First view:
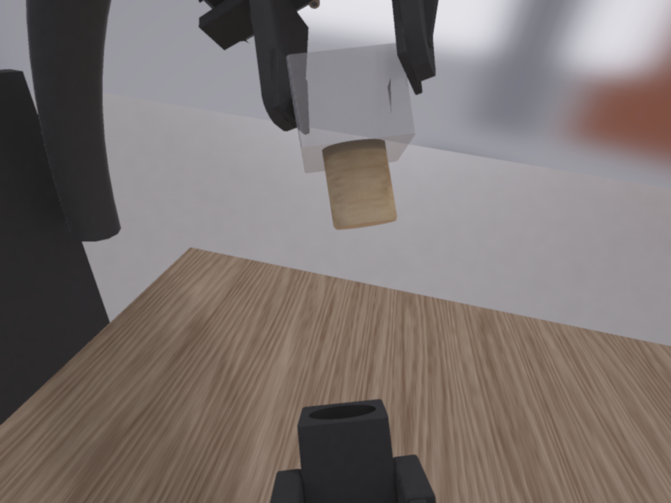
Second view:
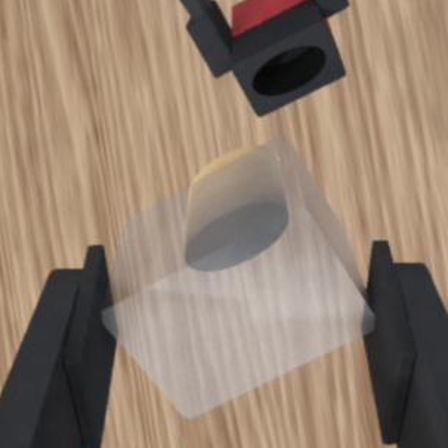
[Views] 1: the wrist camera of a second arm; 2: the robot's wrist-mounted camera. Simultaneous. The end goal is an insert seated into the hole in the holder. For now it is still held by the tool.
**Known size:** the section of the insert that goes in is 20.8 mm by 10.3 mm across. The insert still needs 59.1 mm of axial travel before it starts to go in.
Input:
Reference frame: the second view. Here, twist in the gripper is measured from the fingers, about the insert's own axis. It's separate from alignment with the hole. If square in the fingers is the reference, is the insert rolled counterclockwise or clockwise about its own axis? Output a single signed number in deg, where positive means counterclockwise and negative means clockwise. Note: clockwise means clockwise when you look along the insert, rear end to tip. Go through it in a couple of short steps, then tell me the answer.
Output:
Across its tip, its midline runs from (193, 196) to (273, 152)
Square in the fingers, that would run from (185, 176) to (279, 173)
So it's rolled about 30° counterclockwise
So: 30
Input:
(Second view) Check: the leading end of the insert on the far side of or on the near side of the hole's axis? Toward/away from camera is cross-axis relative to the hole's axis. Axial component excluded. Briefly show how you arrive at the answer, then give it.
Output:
The second view: tip at (232, 175), hole at (288, 71)
The first view: tip at (365, 224), hole at (342, 411)
Let g be the gap along the axis, d the offset away from the second view's camera, and s the offset to the right in the second view
s ≈ -15.5 mm
In the second view it looks 18.5 mm out along the axis: 0.36 g + 0.93 d + 0.09 s = 18.5
In the first view it looks 53.2 mm out along the axis: 0.94 g + 0.3 d + 0.13 s = 53.2
Solving: g = 59.2 mm, d = -1.5 mm
So: Near side
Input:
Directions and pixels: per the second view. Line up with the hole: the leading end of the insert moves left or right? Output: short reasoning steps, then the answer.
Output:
Tip at (232, 175), hole at (288, 71)
Gap along the axis ≈ 59.1 mm
Pushed straight in, it lands at (232, 70)
Its miss has a component of 56.6 px left
Scale that way ≈ 3.65 px/mm
Offset = 56.6 / 3.65 = 15.5 mm
So: Right
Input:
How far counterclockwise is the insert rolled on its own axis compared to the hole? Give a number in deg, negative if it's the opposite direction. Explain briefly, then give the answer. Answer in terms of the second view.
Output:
Across its tip, its midline runs from (193, 196) to (273, 152)
Matched to the hole, that would run from (192, 195) to (274, 154)
So it's rolled about 3° counterclockwise
So: 3
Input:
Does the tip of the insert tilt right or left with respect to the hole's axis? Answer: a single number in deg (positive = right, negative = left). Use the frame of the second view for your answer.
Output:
-2
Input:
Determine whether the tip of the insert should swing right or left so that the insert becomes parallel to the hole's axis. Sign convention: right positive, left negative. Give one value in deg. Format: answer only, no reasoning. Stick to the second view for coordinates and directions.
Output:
2
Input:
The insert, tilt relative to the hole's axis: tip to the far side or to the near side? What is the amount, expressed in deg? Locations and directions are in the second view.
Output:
3° to the far side
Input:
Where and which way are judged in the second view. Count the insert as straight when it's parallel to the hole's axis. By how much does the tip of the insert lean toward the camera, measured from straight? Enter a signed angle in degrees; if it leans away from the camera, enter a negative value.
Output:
-3°
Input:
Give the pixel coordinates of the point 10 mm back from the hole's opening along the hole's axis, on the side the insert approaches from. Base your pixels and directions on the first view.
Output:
(339, 380)
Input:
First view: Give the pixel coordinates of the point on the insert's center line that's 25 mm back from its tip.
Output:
(354, 149)
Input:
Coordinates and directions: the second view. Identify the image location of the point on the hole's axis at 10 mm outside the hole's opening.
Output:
(291, 85)
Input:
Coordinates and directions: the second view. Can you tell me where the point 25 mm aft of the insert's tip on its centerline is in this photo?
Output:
(236, 235)
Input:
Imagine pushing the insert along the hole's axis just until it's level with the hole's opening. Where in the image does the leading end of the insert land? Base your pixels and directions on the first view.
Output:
(387, 416)
